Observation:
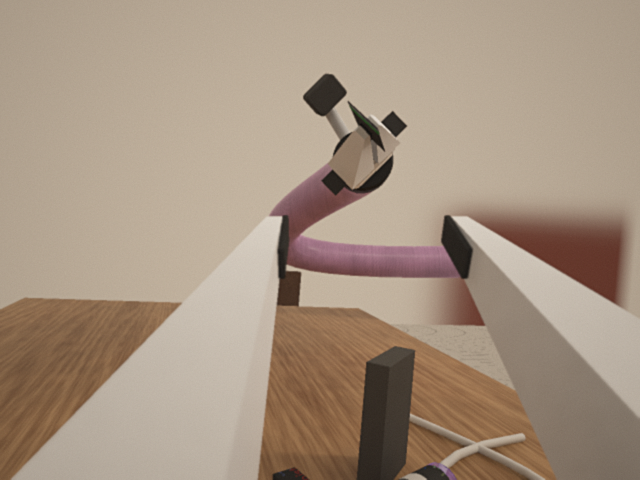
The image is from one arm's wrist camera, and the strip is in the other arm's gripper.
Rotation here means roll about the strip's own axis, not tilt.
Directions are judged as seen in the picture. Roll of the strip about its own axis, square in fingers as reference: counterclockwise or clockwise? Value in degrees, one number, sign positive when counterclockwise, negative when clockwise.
0
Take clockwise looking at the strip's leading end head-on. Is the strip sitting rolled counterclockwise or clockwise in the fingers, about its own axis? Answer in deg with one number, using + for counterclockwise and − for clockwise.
0
